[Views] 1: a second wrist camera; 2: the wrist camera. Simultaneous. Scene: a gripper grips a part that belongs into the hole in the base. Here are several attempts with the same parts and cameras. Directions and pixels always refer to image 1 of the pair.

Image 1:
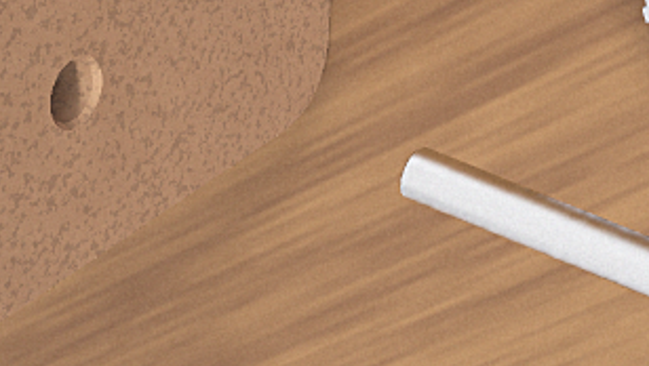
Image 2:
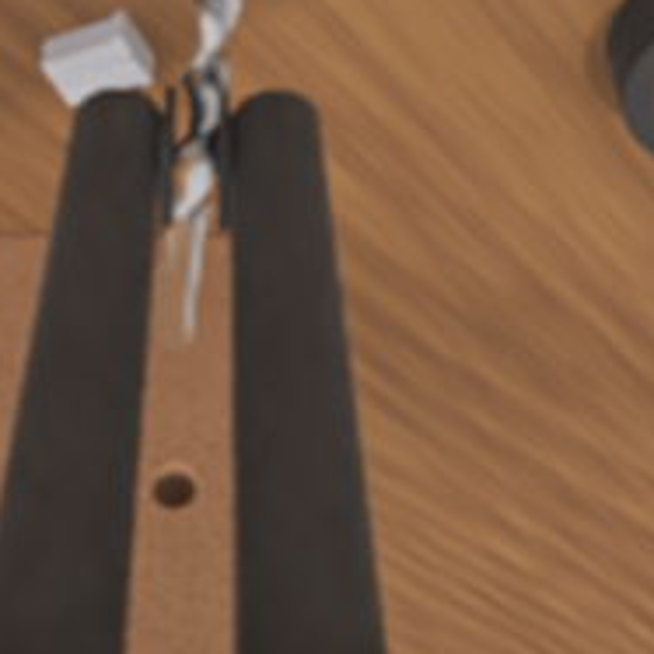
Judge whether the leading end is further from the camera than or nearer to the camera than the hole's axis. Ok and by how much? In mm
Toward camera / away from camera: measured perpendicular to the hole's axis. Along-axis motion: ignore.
3.4 mm further
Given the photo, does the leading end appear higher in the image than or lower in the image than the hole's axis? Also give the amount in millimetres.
1.9 mm higher
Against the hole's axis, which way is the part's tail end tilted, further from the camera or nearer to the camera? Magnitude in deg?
2° nearer
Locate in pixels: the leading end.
(411, 170)
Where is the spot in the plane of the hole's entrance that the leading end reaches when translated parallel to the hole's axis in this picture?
(98, 82)

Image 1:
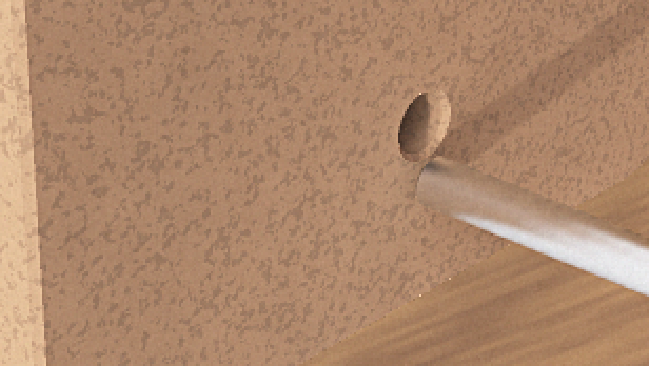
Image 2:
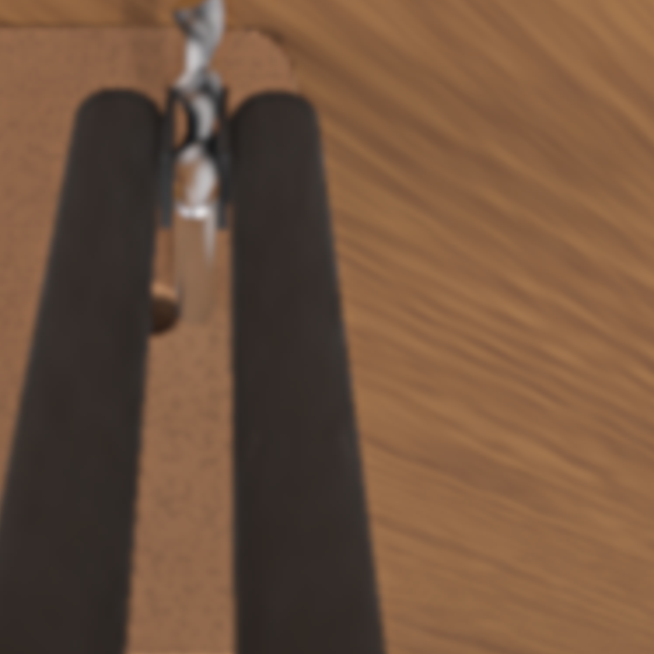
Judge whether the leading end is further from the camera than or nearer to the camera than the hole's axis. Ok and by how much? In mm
3.5 mm further
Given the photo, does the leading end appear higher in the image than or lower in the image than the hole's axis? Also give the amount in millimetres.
5.7 mm lower
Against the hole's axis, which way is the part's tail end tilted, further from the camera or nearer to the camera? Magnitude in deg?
3° further
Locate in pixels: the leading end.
(429, 179)
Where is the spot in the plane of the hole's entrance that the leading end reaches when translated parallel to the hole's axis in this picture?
(421, 175)

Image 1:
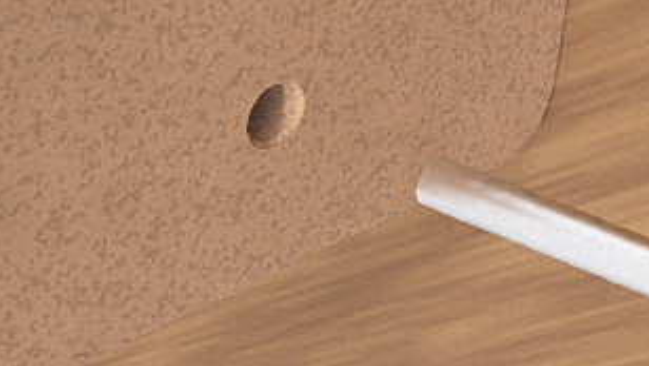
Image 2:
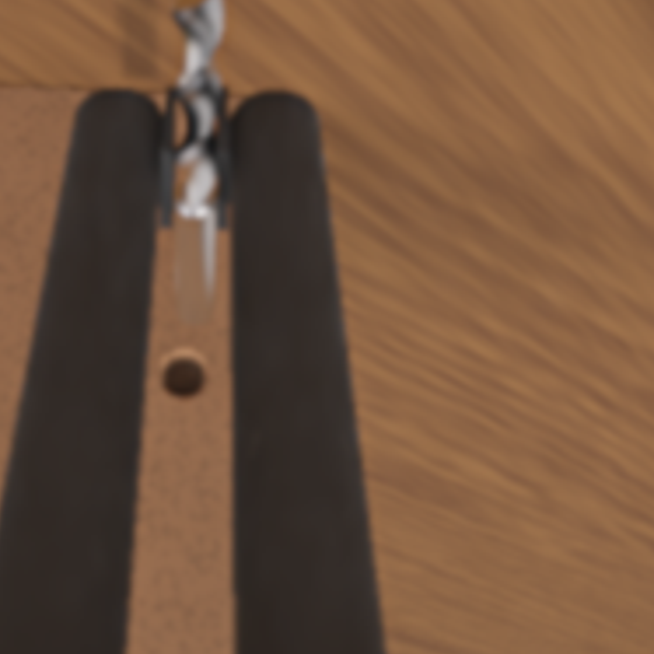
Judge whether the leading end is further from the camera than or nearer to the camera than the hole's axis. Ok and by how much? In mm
3.3 mm further
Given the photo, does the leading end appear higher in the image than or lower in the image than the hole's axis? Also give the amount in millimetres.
1.8 mm higher
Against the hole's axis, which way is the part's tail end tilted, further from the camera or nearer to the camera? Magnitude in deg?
1° further
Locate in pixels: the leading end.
(429, 179)
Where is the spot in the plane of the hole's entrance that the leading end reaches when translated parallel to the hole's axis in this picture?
(298, 110)

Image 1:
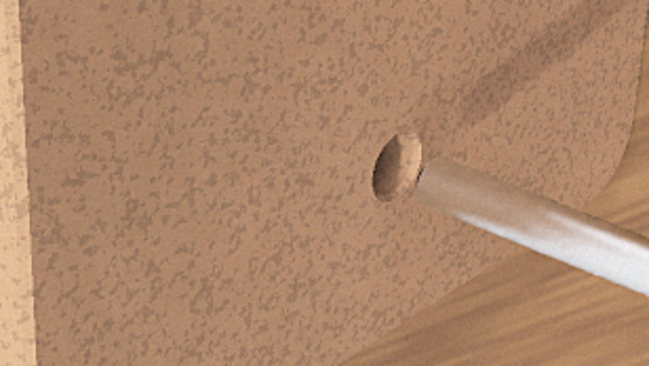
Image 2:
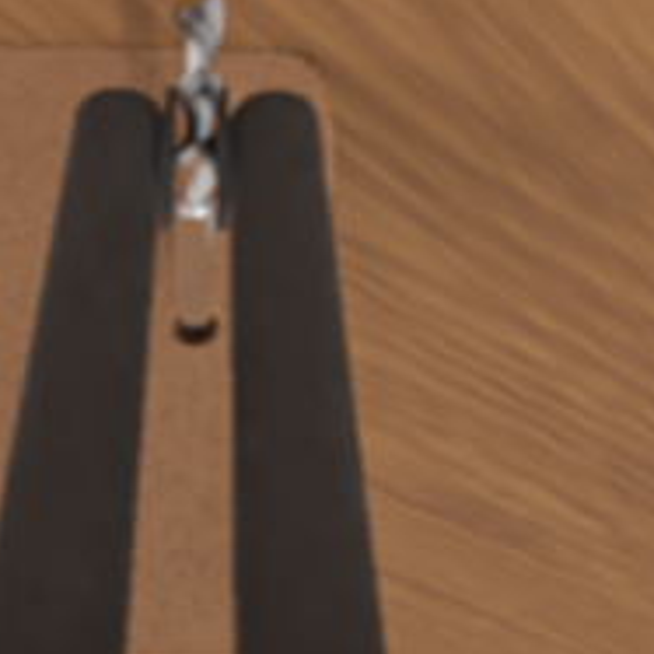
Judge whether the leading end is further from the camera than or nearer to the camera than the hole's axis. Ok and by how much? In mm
0.0 mm
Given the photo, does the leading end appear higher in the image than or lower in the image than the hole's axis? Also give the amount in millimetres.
0.0 mm
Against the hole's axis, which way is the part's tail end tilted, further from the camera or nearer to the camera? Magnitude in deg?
0°
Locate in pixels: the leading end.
(429, 179)
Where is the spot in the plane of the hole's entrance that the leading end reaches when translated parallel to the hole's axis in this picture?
(397, 166)
